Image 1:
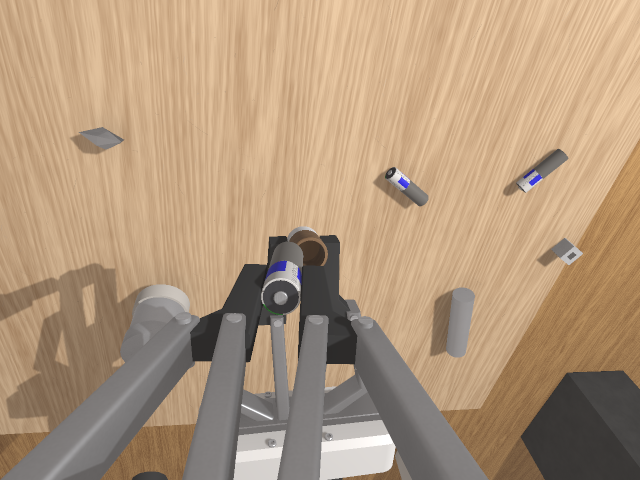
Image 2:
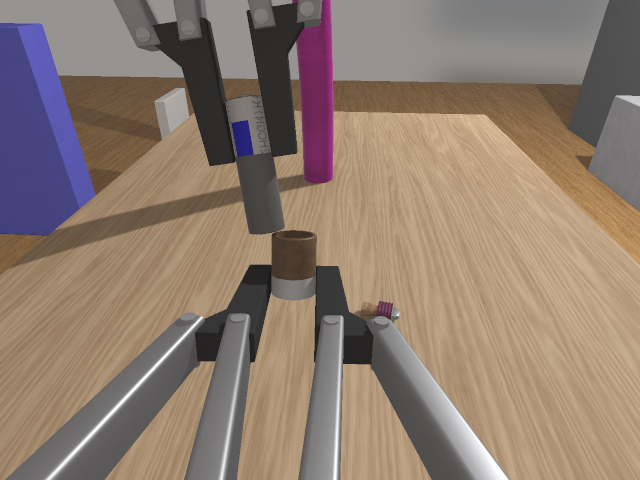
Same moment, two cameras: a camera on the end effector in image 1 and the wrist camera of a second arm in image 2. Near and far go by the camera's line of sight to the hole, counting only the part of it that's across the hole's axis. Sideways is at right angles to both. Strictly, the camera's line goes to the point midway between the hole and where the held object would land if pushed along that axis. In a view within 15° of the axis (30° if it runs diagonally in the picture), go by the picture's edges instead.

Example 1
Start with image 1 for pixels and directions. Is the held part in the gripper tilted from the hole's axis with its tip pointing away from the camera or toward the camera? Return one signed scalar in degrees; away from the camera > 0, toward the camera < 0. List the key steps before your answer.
Tip at x=288, y=255
50 mm back along its center line: x=280, y=297
If it were straight, that would be at x=303, y=296
The difference has a component of 8.6 px toward the camera
At about 2.57 px/mm, that's 8.6 / 2.57 = 3.3 mm
Its tail end leans asin(3.3 / 50) = 4° that way, so its tip points away from the camera
Final answer: 4
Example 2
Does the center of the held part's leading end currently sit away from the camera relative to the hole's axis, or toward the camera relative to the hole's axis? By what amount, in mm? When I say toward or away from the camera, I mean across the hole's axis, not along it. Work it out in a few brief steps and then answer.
Image 1: tip at x=288, y=255, hole at x=309, y=255
Image 2: tip at x=267, y=230, hole at x=294, y=234
Let g be the gap along the axis, d the offset away from image 1's camera, and s the offset to the right in image 1
s ≈ -9.5 mm
In image 1 it looks -4.8 mm out along the axis: 0.34 g + 0.94 d + 0.07 s = -4.8
In image 2 it looks 1.4 mm out along the axis: 0.98 g - 0.19 d + 0.07 s = 1.4
Solving: g = 1.2 mm, d = -4.8 mm
Final answer: Toward, 4.8 mm
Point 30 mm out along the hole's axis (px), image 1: x=321, y=276
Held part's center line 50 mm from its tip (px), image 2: x=244, y=98
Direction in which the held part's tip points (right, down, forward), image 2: [0.14, 0.97, 0.21]
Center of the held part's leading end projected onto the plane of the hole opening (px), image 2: x=267, y=233
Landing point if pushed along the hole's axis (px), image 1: x=288, y=255
